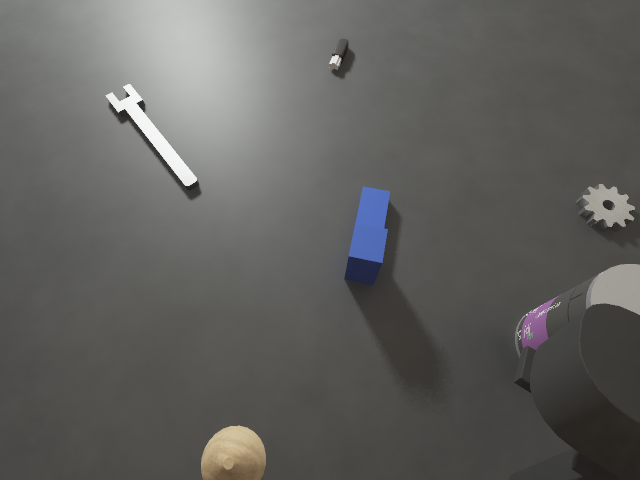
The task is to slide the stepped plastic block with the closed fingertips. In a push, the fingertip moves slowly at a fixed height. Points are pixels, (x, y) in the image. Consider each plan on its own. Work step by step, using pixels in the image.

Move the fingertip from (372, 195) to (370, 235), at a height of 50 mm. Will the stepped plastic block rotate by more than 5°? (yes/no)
Center of mass: (366, 242)
The line of the push goes through the center of mass.
That leaves almost no lever to turn it.
Answer: no

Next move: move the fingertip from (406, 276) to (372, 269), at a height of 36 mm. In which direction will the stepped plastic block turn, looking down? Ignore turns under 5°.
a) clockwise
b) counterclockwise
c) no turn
Center of mass: (366, 242)
Looking along the push, its line passes 32 mm left of the center of mass.
Pushing on the left turns it clockwise.
Answer: a

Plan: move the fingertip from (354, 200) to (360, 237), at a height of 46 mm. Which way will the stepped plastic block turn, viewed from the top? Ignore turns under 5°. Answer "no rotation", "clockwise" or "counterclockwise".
Center of mass: (366, 242)
Looking along the push, its line passes 10 mm right of the center of mass.
Pushing on the right turns it counterclockwise.
Answer: counterclockwise

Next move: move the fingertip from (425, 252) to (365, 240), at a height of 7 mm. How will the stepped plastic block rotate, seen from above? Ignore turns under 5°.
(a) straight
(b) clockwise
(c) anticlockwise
Center of mass: (366, 242)
Looking along the push, its line passes 8 mm right of the center of mass.
Pushing on the right turns it counterclockwise.
Answer: c

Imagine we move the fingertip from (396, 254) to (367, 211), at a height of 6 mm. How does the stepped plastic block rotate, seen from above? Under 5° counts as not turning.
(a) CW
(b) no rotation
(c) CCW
Center of mass: (366, 242)
Looking along the push, its line passes 24 mm right of the center of mass.
Pushing on the right turns it counterclockwise.
Answer: c
